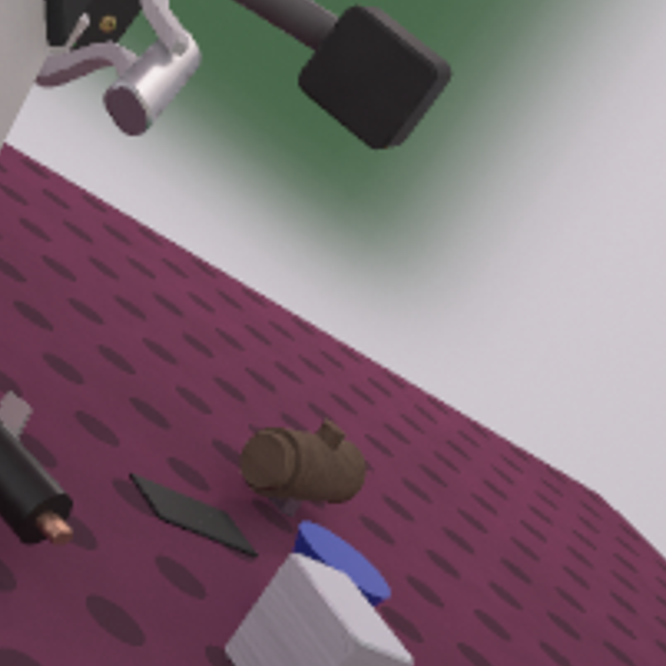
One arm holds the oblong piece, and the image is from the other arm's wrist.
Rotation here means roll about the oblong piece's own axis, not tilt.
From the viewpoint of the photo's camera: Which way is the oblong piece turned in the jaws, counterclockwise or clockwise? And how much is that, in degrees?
clockwise, 21°

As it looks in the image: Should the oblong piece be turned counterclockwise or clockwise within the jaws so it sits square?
counterclockwise
